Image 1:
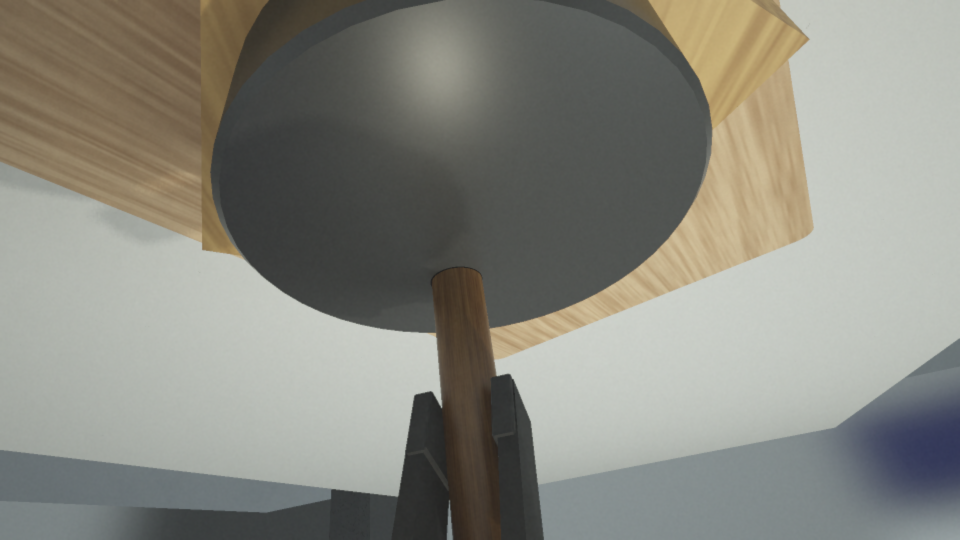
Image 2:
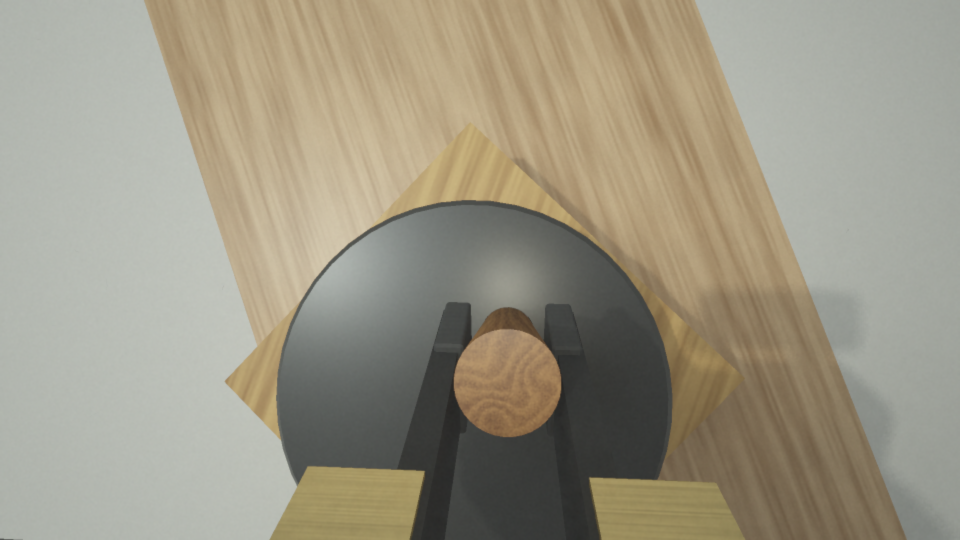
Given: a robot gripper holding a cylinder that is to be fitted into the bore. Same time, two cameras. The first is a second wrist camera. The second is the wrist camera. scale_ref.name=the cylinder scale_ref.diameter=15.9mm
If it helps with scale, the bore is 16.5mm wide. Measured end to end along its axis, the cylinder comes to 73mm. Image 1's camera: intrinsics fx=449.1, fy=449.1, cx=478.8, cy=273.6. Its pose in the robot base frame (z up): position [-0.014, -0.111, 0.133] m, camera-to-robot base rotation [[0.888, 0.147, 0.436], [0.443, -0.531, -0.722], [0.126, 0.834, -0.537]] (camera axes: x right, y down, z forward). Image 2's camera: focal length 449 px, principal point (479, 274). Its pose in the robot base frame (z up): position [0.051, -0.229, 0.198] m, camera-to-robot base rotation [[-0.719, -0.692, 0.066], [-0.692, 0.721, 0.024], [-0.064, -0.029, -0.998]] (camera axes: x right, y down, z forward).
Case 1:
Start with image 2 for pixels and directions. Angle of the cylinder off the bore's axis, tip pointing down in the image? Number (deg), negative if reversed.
0
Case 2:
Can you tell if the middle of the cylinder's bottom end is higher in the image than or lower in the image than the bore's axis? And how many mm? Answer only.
Higher, 0.2 mm
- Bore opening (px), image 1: (456, 281)
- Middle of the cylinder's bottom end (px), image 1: (457, 281)
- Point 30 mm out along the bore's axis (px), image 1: (467, 371)
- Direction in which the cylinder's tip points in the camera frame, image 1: [-0.13, -0.83, 0.54]
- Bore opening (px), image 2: (507, 333)
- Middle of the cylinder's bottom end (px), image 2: (507, 332)
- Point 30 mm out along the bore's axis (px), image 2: (507, 345)
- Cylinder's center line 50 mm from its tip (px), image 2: (507, 358)
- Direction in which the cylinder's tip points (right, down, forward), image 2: [0.06, 0.03, 1.00]
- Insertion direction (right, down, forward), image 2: [0.06, 0.03, 1.00]
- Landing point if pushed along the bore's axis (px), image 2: (507, 332)
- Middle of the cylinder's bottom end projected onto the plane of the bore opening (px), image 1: (456, 281)
